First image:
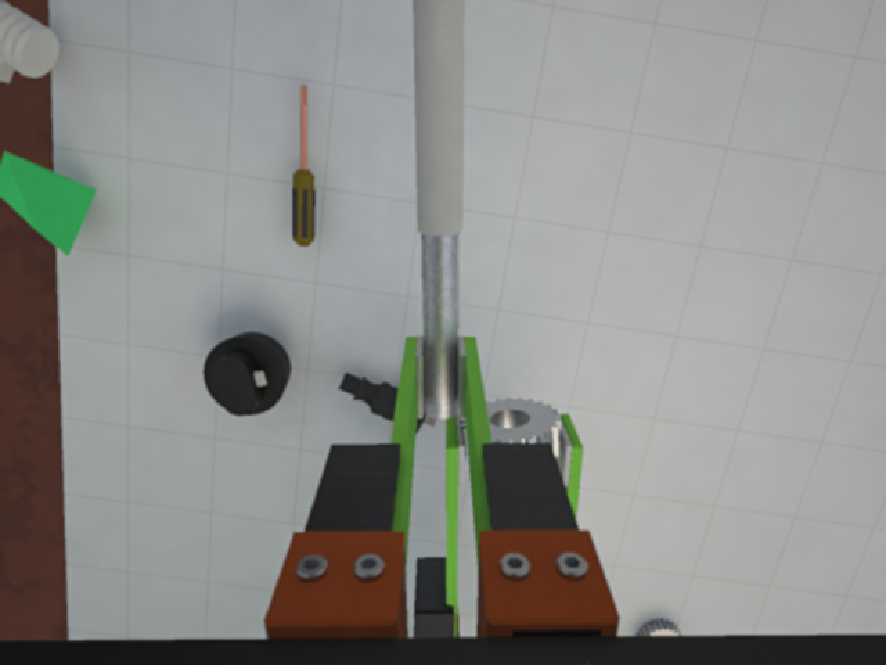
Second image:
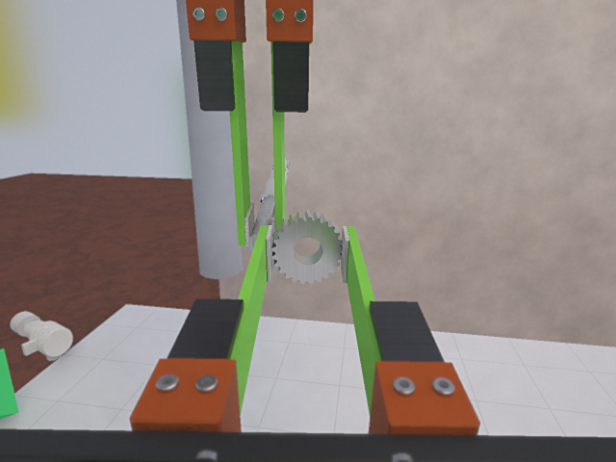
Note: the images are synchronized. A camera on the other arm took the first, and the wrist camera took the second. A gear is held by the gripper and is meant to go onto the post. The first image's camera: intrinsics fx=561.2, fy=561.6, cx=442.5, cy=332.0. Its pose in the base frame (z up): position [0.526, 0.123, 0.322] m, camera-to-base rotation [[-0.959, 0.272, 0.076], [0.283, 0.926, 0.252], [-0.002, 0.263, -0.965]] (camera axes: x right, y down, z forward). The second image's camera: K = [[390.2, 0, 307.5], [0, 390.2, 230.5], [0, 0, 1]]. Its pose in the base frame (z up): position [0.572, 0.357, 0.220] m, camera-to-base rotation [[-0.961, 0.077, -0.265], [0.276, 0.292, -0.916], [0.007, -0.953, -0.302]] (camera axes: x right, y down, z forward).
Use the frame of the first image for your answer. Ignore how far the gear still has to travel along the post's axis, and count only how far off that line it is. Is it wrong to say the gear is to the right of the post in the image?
No
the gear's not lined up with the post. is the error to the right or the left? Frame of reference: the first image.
to the right
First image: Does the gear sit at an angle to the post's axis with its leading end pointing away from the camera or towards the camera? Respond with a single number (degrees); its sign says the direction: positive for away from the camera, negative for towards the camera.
+3
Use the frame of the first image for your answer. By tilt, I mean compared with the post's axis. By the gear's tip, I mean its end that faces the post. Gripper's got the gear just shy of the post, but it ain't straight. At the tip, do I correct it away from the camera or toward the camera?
Toward
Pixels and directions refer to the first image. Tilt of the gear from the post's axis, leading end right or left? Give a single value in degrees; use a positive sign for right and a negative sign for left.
-6
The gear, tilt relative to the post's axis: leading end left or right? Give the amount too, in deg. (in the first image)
6° left
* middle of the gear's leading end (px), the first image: [509, 418]
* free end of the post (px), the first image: [441, 410]
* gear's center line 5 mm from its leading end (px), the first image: [510, 433]
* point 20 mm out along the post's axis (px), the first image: [441, 465]
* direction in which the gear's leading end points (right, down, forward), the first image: [-0.10, -0.95, -0.29]
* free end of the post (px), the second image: [259, 244]
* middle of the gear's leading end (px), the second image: [306, 243]
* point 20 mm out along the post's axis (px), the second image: [253, 264]
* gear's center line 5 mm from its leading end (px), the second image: [307, 247]
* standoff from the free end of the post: 1.9 mm
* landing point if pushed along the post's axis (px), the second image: [306, 241]
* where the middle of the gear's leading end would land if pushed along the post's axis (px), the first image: [510, 413]
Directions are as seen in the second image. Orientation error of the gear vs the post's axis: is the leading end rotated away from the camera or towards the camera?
away
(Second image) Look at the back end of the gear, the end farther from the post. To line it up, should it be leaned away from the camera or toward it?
Away
